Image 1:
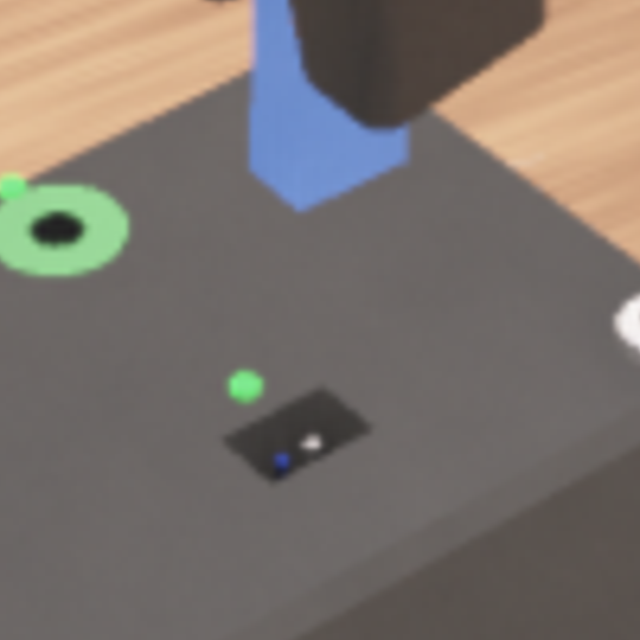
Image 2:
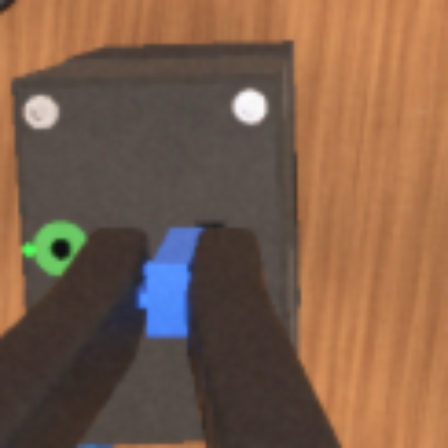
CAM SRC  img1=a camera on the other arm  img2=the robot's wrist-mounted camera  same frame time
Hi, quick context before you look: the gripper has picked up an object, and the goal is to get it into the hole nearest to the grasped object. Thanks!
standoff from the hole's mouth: 18.3 mm
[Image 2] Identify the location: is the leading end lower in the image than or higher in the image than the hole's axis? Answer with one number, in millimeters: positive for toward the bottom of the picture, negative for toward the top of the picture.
-3.5
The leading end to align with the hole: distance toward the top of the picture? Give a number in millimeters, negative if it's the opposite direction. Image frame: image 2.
-3.5
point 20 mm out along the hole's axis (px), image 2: [199, 278]
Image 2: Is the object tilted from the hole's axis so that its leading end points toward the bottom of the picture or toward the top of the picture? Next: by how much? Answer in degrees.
1 deg down
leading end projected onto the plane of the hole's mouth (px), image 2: [200, 225]
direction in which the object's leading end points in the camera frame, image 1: [0.03, 0.67, 0.74]
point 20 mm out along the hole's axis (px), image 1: [300, 185]
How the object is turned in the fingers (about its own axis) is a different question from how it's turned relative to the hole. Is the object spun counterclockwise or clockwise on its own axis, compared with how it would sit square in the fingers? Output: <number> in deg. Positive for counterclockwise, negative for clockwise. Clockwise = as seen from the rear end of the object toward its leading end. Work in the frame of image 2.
0
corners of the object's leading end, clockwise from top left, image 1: [249, 172], [354, 123], [405, 165], [299, 215]
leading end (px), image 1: [327, 169]
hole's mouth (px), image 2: [211, 245]
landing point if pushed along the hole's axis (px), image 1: [323, 395]
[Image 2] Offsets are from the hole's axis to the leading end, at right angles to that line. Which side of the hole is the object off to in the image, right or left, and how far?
Left, 2.0 mm
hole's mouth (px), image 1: [297, 434]
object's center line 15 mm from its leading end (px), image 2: [176, 279]
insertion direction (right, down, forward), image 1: [0.05, 0.67, 0.74]
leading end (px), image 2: [187, 252]
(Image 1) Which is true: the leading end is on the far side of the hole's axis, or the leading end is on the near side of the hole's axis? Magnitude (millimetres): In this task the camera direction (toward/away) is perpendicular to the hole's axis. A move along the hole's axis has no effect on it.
3.7 mm to the far side
